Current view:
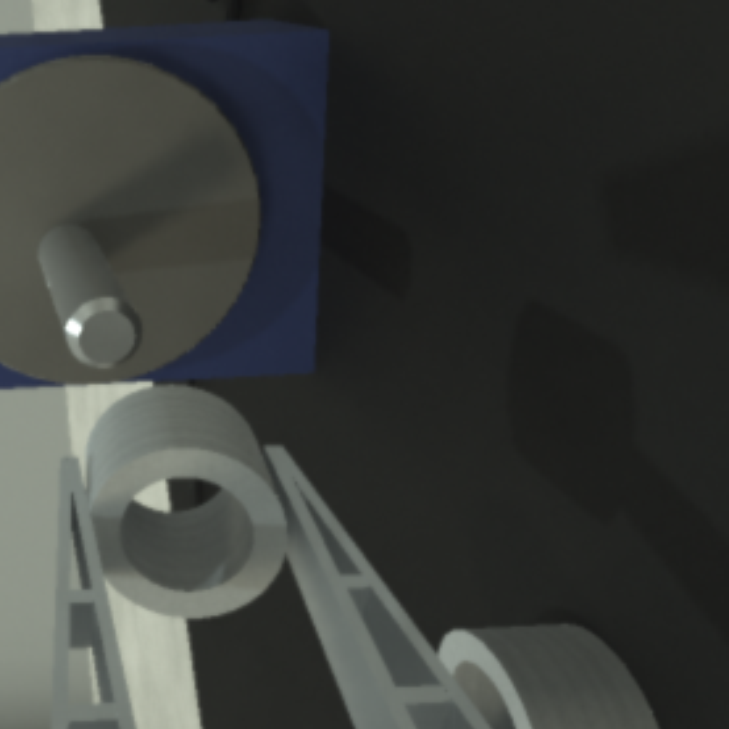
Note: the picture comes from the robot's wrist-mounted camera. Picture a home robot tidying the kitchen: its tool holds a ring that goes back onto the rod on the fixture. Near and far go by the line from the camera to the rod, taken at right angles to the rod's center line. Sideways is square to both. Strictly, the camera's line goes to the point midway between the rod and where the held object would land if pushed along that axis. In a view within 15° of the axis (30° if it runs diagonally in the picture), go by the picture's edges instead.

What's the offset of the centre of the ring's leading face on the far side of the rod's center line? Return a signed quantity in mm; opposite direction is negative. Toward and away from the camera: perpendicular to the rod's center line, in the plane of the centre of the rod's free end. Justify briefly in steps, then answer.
Leading end at (171, 461), rod at (106, 337)
Gap along the axis ≈ 36.6 mm
Pushed straight on, it lands at (123, 359)
Its miss has a component of 27.2 px away from the camera
Scale that way ≈ 4.62 px/mm
Offset = 27.2 / 4.62 = 5.9 mm
Answer: 5.9

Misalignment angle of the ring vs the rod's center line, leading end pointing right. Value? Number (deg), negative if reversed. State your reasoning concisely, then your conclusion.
Leading end at (171, 461)
10 mm back along its center line: (178, 499)
If it were straight, that would be at (188, 499)
The difference has a component of 9.2 px left
At about 6.77 px/mm, that's 9.2 / 6.77 = 1.4 mm
Its rear end leans asin(1.4 / 10) = 8° that way, so its leading end points right
Answer: 8
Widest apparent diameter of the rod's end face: 57 px
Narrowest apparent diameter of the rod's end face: 52 px
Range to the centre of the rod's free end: 18.1 cm
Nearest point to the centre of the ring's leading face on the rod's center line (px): (150, 434)
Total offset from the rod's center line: 6.0 mm
